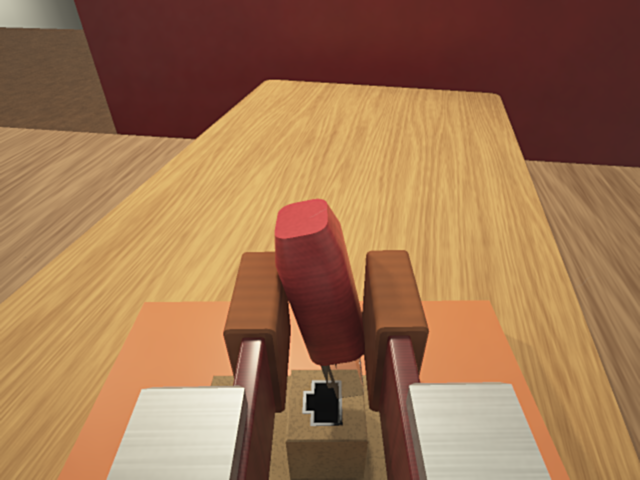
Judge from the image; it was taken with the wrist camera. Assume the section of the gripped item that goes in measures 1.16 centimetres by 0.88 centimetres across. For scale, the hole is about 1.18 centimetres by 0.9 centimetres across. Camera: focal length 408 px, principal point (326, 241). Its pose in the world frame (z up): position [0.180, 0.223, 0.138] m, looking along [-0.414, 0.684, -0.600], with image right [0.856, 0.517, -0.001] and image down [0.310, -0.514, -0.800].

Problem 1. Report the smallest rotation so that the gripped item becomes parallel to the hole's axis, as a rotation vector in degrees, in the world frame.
[-5, 12, 0]
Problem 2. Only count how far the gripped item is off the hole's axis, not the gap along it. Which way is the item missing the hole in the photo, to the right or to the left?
It's missing it to the right.
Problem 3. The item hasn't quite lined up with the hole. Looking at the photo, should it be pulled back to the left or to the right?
It should be pulled back to the left.
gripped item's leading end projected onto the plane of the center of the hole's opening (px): (348, 402)
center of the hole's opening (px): (326, 402)
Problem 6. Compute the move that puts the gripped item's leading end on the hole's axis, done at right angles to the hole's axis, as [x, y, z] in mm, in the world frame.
[-5.1, -2.9, 0.0]
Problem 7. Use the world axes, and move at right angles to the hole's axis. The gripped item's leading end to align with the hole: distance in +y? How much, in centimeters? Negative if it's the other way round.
-0.29
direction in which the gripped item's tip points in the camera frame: [0.22, 0.80, 0.55]
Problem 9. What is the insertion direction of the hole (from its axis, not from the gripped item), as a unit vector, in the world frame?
[0.00, 0.00, -1.00]
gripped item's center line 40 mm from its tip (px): (311, 251)
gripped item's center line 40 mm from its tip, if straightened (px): (356, 252)
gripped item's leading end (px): (349, 377)
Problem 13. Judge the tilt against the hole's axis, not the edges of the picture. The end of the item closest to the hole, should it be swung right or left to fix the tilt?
It should be swung left.
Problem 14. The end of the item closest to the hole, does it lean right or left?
It leans right.
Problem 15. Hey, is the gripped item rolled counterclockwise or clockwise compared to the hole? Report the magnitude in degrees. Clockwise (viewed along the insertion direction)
0°
